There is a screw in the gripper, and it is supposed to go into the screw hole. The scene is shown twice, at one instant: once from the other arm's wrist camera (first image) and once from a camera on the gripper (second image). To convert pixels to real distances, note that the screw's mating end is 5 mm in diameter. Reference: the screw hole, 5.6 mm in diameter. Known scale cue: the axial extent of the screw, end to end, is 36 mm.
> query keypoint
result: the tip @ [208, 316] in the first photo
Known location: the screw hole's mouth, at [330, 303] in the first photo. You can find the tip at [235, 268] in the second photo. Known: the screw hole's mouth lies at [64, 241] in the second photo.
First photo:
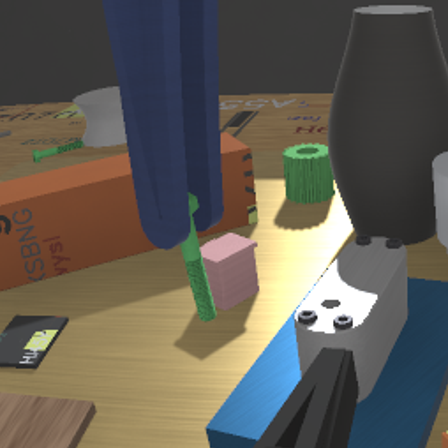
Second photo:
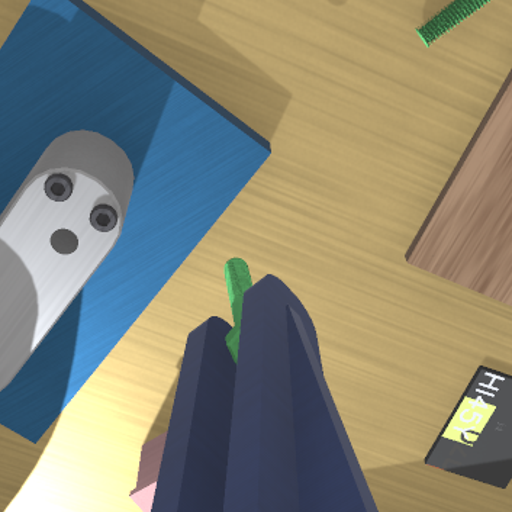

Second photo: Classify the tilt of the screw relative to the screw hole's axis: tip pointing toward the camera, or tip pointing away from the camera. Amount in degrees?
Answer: 4.7° away
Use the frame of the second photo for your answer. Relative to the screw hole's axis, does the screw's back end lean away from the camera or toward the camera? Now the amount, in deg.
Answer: 4.7° toward
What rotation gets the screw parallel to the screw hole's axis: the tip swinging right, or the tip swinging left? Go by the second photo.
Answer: Right
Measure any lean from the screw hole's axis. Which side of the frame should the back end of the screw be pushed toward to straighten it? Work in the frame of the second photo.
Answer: Left
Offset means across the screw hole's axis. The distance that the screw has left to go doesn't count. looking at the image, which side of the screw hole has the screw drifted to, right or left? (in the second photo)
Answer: right
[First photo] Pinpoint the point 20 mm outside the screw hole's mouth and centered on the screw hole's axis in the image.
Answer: [325, 238]
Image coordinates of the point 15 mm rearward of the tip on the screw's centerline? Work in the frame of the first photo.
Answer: [196, 270]
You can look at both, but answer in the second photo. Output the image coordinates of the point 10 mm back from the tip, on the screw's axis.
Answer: [240, 287]
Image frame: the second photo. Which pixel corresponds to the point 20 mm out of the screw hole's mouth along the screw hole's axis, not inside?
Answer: [46, 286]
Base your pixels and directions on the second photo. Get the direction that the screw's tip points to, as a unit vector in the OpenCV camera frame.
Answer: [-0.08, -0.42, 0.90]
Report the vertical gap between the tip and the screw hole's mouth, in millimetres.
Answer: 0.4
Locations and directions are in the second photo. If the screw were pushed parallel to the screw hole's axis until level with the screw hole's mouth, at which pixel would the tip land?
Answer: [235, 267]
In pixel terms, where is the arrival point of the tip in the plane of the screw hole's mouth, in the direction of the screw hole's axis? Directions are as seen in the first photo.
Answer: [208, 317]
